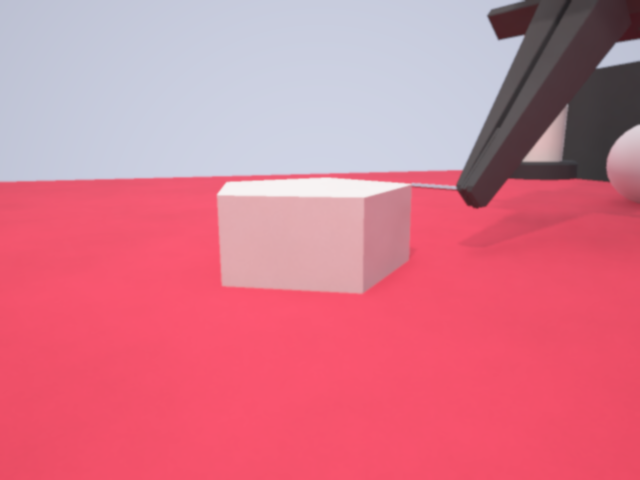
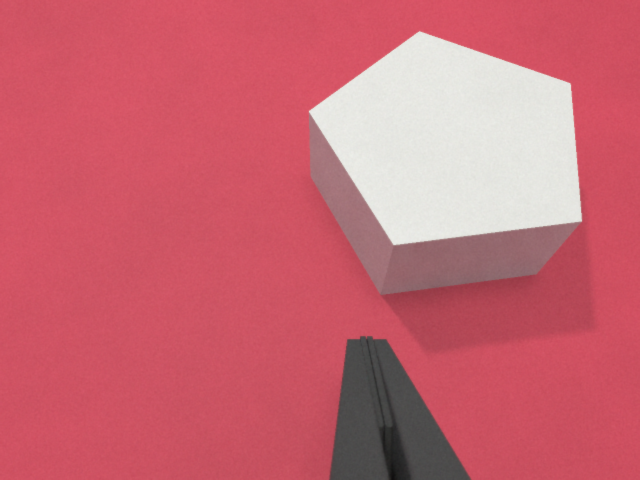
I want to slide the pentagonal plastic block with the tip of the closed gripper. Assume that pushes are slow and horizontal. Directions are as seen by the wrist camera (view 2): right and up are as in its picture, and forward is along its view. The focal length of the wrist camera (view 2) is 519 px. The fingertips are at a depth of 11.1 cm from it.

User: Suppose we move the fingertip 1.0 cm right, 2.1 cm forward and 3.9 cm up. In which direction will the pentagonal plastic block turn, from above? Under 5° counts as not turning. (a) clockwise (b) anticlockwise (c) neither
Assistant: a

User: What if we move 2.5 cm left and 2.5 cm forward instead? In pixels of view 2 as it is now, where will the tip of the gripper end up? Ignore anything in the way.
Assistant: (261, 340)

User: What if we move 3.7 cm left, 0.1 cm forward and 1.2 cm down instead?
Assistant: (192, 419)
